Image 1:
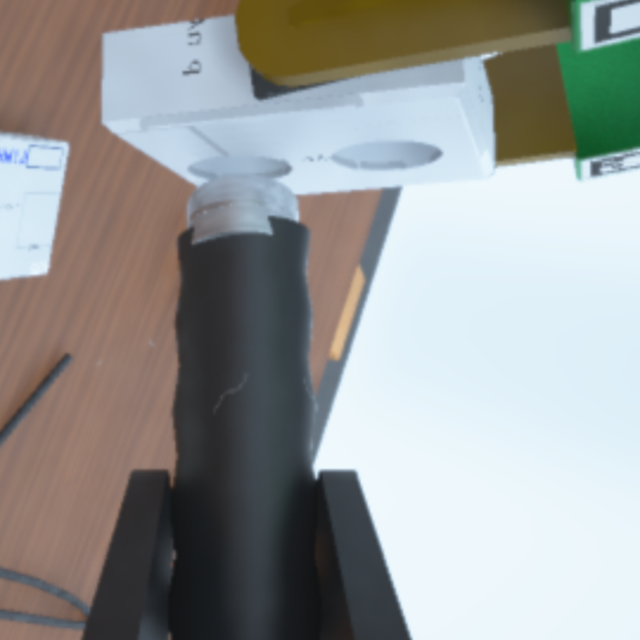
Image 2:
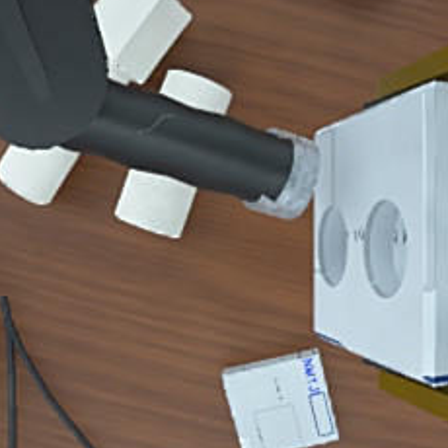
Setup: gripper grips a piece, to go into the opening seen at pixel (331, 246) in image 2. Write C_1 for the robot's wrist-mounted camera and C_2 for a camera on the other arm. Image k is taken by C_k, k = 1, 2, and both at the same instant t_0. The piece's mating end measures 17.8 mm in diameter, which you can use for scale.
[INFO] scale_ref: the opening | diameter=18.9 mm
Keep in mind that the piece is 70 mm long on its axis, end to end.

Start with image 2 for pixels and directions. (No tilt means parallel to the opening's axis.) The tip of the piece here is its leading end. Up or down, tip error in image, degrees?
Down 14.6°
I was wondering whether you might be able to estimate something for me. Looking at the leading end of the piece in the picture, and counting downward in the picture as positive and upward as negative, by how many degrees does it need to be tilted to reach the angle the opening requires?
-14.6°
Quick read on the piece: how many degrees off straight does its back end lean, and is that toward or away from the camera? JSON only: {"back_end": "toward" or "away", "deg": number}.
{"back_end": "toward", "deg": 4.3}
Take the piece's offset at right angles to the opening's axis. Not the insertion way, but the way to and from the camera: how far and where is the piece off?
4.8 mm too close to the camera
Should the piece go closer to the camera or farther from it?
Farther
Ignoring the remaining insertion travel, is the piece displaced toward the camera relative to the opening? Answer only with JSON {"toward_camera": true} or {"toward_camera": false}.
{"toward_camera": true}
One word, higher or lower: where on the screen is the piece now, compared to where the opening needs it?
higher
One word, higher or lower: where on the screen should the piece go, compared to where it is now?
lower
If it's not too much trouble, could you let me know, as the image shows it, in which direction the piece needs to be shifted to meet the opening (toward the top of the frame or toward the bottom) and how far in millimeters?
Toward the bottom of the frame, 14.4 mm
